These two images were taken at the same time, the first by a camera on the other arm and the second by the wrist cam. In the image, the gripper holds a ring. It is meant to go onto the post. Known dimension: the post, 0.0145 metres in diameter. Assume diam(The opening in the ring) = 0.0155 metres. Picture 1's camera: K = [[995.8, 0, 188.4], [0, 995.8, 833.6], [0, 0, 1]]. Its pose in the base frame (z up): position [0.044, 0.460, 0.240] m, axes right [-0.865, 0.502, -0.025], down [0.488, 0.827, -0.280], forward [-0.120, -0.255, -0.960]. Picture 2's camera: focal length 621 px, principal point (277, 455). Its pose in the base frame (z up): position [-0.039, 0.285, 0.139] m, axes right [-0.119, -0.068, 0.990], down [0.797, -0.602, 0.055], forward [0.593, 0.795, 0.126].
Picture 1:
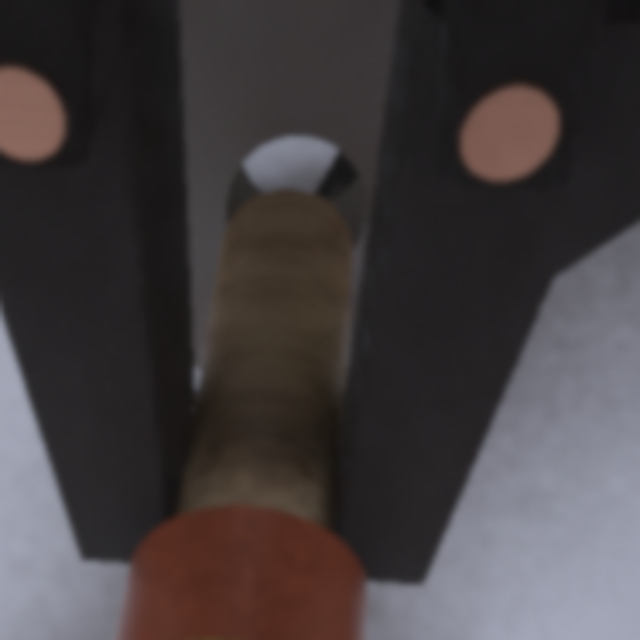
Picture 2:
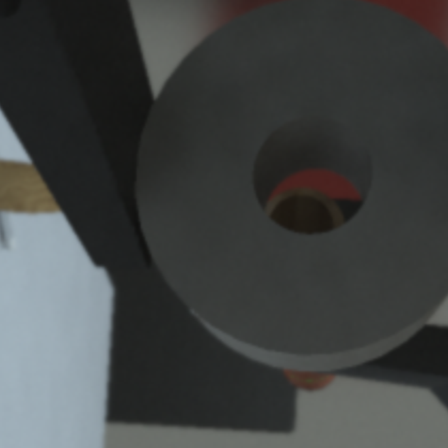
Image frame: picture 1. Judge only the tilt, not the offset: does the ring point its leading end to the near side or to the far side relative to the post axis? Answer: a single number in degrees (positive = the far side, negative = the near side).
-0.8
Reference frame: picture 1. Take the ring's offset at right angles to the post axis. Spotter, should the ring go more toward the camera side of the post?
No
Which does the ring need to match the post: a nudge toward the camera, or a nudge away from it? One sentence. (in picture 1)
It needs a nudge away from the camera.
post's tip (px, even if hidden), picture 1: (287, 245)
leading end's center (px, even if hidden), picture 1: (295, 213)
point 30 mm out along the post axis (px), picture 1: (305, 97)
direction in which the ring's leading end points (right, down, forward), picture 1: [-0.12, 0.88, -0.47]
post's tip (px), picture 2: (300, 227)
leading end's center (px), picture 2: (314, 219)
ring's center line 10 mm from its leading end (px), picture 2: (312, 190)
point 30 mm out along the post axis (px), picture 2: (292, 125)
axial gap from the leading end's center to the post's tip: 2 mm
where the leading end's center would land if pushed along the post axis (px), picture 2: (314, 224)
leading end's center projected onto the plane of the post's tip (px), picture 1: (294, 225)
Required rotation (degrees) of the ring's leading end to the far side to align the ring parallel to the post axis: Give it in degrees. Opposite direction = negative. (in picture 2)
0.5
